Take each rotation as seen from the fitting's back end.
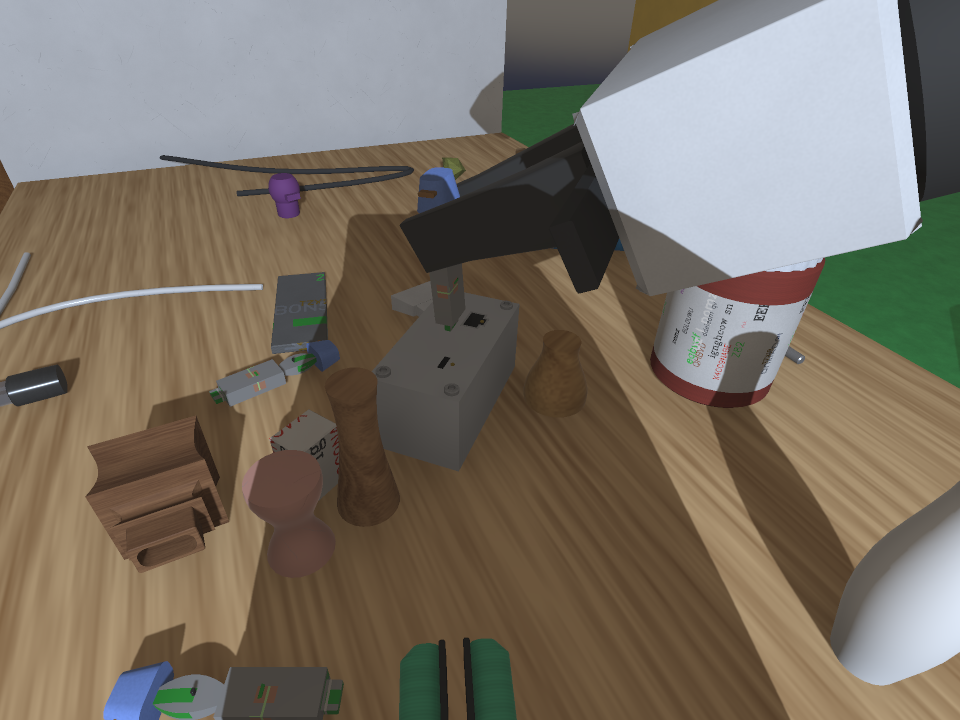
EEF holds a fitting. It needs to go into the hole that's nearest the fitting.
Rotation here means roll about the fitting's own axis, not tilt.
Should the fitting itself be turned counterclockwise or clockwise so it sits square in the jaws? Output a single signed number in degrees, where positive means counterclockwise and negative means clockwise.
0
